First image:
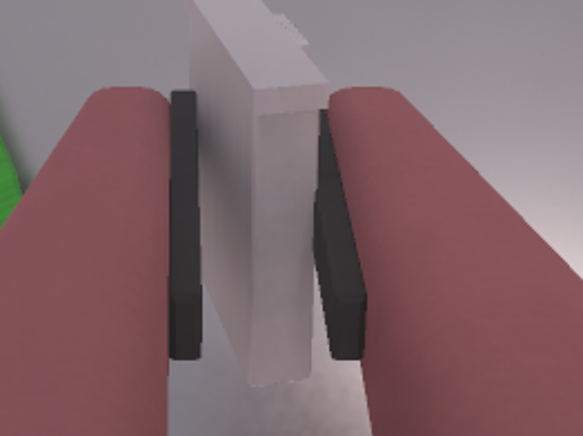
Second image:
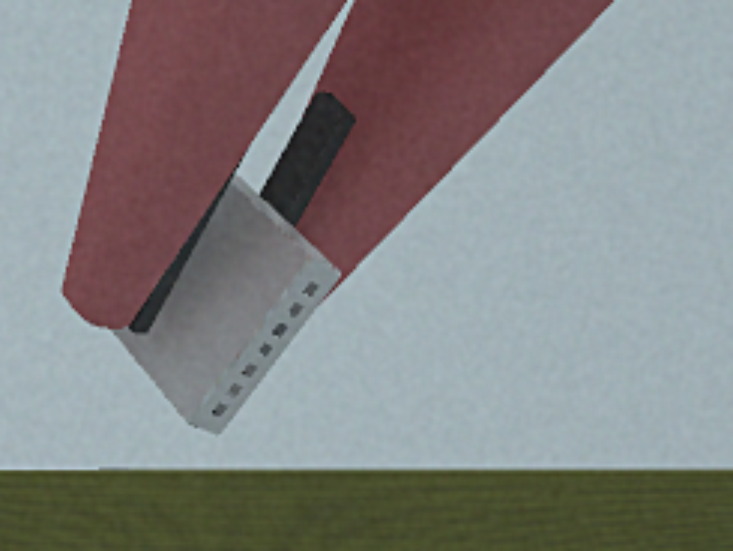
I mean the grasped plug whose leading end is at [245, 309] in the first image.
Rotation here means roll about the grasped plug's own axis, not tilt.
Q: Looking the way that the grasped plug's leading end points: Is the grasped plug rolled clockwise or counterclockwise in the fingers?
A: Counterclockwise

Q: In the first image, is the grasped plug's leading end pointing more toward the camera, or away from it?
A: Away

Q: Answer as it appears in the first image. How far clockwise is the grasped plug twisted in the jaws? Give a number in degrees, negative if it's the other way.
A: -13

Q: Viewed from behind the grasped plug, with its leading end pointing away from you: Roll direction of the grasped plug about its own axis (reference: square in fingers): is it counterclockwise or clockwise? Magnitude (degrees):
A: Counterclockwise, 13°

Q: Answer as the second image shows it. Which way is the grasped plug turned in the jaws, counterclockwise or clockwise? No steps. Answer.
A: Clockwise
